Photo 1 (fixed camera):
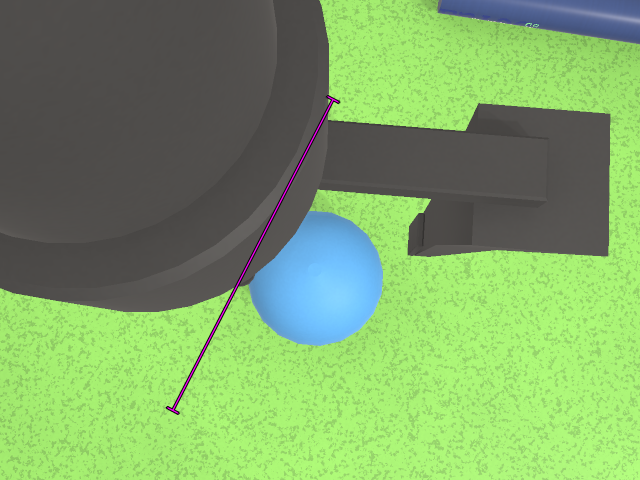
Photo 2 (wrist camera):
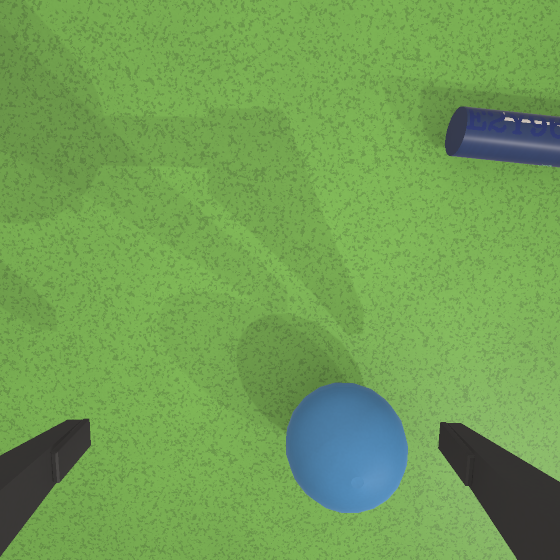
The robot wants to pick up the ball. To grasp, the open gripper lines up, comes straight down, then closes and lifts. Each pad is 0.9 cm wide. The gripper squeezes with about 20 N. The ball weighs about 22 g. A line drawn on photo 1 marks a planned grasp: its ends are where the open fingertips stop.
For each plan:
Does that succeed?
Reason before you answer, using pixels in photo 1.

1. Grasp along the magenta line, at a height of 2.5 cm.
Open fingertips: [172, 410] and [333, 99]
Way in: clear.
The fingers overlap it by 0.9 cm from their tips.
They only catch its edge, so the first finger pushes it aside.
Answer: No
